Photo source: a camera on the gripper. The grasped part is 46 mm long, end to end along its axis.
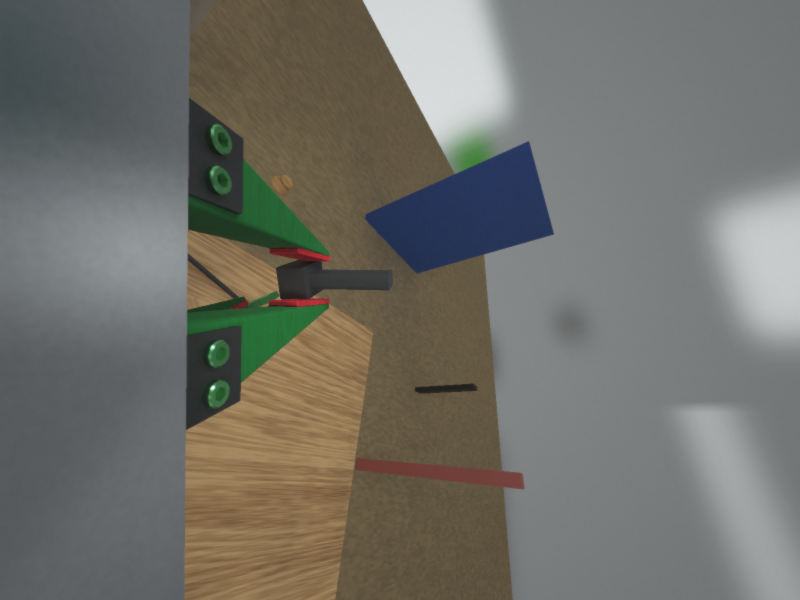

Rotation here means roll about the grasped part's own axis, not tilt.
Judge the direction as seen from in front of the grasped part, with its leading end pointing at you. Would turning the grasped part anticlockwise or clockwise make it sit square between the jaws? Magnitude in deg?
16 degrees anticlockwise
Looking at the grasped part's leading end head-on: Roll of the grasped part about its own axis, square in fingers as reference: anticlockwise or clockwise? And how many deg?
16 degrees clockwise
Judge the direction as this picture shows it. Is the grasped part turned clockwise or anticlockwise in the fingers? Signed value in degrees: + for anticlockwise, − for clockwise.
16
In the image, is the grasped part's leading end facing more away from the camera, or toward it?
Away
